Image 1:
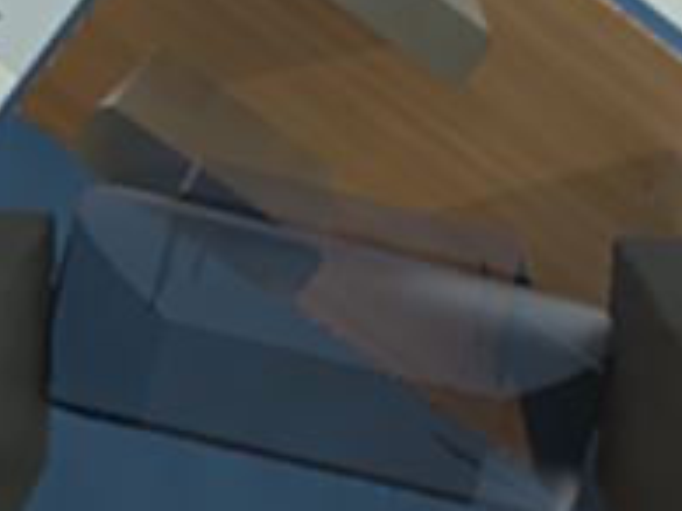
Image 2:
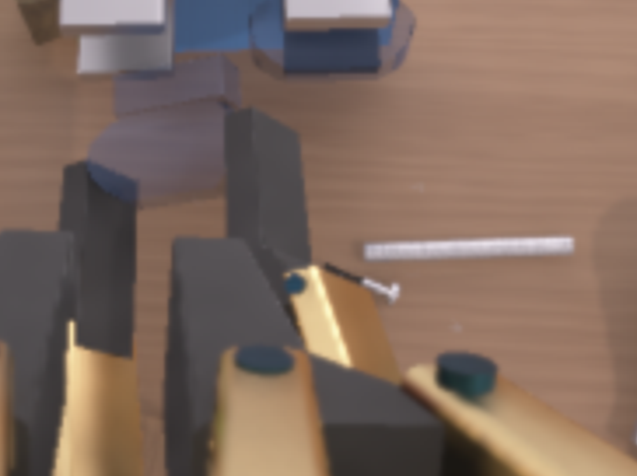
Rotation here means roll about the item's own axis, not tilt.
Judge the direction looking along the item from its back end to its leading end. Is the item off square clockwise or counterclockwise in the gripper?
Clockwise

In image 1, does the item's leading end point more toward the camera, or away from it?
Away

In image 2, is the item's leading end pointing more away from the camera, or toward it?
Away
